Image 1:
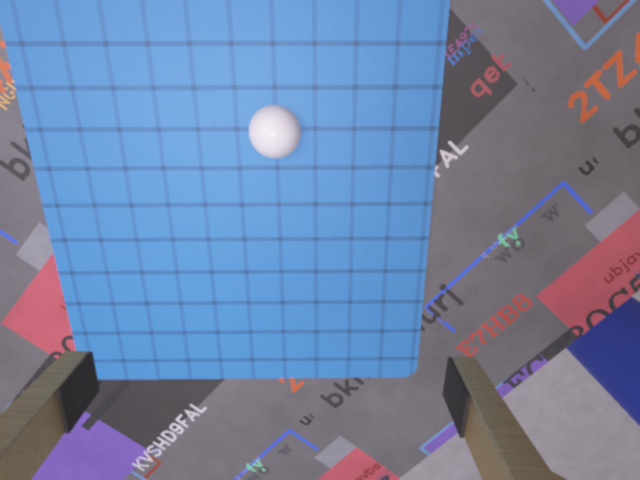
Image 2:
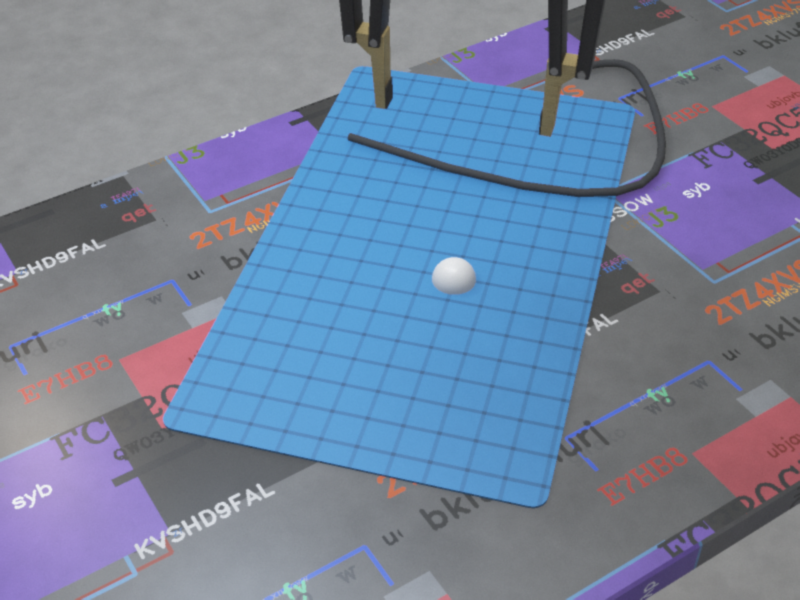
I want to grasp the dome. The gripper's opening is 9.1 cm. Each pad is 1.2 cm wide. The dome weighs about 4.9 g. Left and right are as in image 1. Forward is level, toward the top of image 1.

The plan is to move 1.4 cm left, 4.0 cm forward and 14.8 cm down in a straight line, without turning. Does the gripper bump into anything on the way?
No
